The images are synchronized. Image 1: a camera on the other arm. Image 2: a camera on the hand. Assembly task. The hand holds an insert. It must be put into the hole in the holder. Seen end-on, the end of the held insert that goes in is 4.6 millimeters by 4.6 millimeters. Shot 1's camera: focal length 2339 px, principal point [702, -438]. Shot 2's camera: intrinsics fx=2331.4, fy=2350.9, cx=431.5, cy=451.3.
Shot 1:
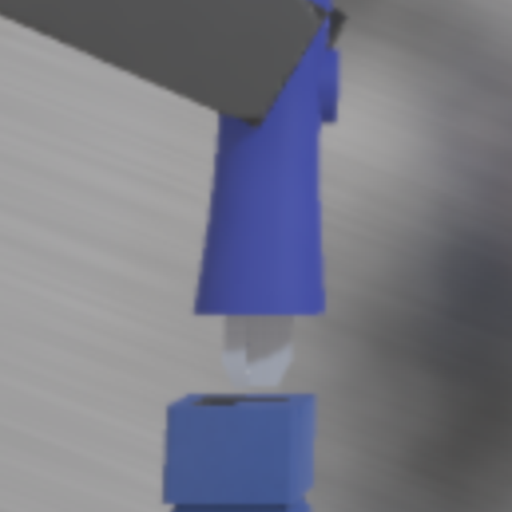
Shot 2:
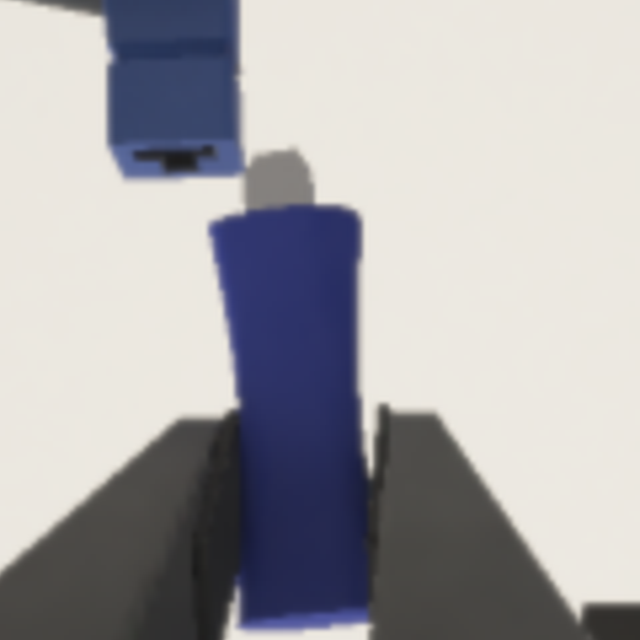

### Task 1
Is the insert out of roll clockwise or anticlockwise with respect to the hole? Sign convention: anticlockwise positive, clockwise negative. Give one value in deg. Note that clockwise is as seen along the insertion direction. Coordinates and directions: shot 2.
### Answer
9

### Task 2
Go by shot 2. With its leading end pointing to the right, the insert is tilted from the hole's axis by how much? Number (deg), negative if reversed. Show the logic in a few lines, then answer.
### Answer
Leading end at [280, 157]
30 mm back along its center line: [314, 591]
If it were straight, that would be at [296, 593]
The difference has a component of 17.9 px to the right
At about 15.01 px/mm, that's 17.9 / 15.01 = 1.2 mm
Its rear end leans asin(1.2 / 30) = 2° that way, so its leading end points to the left
Final answer: -2

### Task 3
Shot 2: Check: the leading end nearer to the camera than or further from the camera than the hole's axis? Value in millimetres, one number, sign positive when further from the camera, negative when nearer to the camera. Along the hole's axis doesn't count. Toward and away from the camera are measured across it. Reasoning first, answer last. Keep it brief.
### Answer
Shot 2: leading end at [280, 157], hole at [177, 160]
Shot 1: leading end at [255, 385], hole at [243, 400]
Let g be the gap along the axis, d the offset away from shot 2's camera, and s the offset to the right in shot 2
s ≈ 7.1 mm
In shot 2 it looks -0.1 mm out along the axis: 0.95 g + 0.3 d - 0.01 s = -0.1
In shot 1 it looks 0.8 mm across the axis (right is positive): 0.97 d + 0.25 s = 0.8
Solving: g = 0.3 mm, d = -1.0 mm
Final answer: -1.0

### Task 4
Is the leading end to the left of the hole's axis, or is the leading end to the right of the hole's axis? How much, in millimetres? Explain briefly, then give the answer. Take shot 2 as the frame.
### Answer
Leading end at [280, 157], hole at [177, 160]
Gap along the axis ≈ 0.2 mm
Pushed straight in, it lands at [280, 154]
Its miss has a component of 102.9 px to the right
Scale that way ≈ 14.53 px/mm
Offset = 102.9 / 14.53 = 7.1 mm
Final answer: Right, 7.1 mm
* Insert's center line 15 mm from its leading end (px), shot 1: [267, 162]
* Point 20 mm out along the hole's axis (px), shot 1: [258, 91]
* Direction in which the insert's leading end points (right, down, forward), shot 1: [0.00, 0.96, -0.28]
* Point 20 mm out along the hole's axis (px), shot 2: [185, 447]
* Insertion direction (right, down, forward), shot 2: [-0.05, -0.98, 0.17]
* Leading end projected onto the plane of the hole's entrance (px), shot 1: [255, 388]

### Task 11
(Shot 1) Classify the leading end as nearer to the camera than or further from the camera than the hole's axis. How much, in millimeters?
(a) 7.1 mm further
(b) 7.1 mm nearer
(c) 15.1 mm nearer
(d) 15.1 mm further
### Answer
a

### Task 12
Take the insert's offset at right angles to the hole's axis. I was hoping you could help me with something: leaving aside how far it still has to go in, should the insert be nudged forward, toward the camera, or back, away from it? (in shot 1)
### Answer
forward
